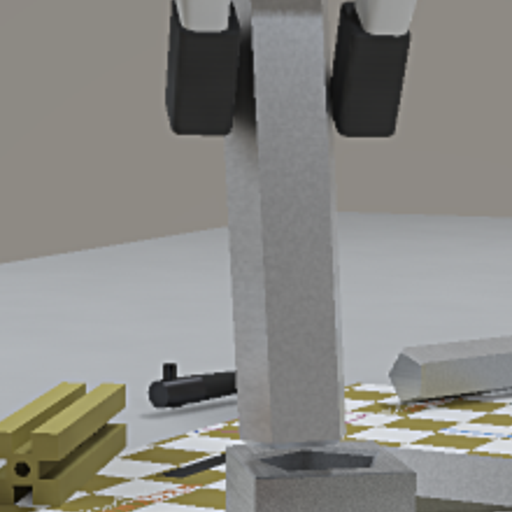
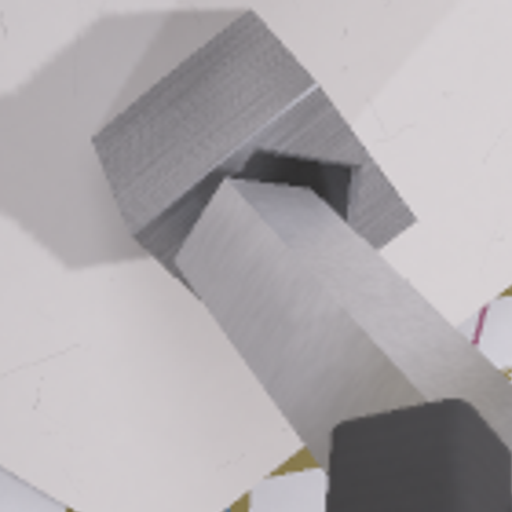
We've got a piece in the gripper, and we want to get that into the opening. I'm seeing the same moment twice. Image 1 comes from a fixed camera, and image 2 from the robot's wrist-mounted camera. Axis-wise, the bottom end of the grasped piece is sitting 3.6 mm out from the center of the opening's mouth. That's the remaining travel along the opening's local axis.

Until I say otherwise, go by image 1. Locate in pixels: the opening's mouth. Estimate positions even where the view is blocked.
[317, 457]
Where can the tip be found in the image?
[297, 444]
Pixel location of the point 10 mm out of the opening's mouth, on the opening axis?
[317, 406]
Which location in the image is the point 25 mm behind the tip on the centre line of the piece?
[290, 311]
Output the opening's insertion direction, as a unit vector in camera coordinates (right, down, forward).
[-0.01, 0.97, 0.24]
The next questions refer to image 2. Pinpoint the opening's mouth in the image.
[282, 226]
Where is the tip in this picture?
[246, 239]
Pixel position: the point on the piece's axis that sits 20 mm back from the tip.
[307, 310]
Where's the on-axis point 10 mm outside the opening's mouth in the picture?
[306, 264]
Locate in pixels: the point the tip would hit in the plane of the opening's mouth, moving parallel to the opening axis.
[238, 225]
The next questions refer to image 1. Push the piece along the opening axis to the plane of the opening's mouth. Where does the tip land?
[297, 463]
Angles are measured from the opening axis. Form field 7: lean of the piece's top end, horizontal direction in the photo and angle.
Left, 2.8°
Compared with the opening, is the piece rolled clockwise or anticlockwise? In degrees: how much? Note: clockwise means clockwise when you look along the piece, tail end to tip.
0.0°
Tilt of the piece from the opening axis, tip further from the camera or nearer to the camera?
Nearer
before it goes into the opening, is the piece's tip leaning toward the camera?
yes
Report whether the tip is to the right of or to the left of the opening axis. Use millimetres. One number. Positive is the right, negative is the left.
-4
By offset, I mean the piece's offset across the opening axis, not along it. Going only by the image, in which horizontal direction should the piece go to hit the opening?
Rightward
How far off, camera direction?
5 mm too close to the camera.
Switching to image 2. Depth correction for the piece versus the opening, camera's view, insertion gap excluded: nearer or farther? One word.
farther
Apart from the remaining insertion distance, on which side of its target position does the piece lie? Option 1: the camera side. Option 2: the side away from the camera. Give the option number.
1
